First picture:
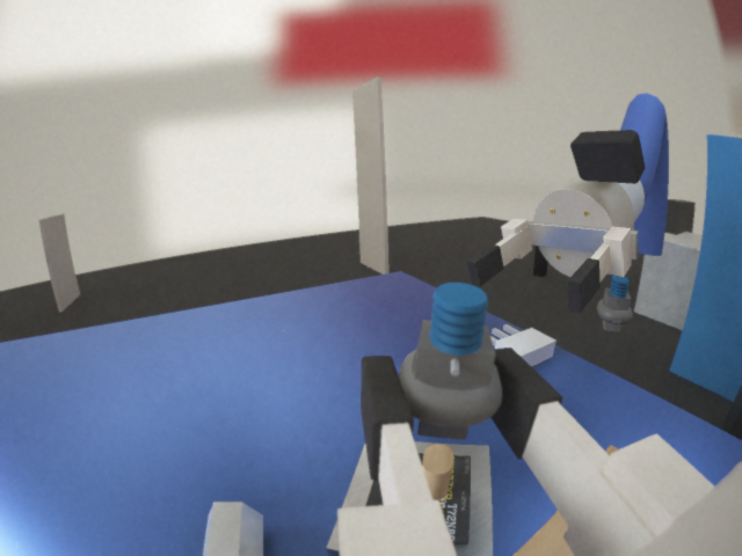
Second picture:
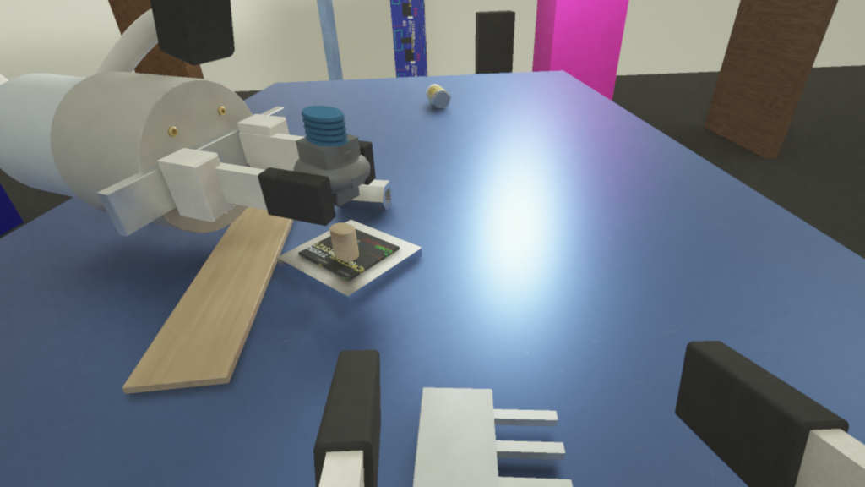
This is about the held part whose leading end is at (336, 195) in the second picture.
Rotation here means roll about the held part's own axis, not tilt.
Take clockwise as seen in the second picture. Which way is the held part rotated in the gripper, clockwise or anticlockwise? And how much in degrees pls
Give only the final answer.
19 degrees clockwise
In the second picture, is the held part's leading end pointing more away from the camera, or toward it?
away
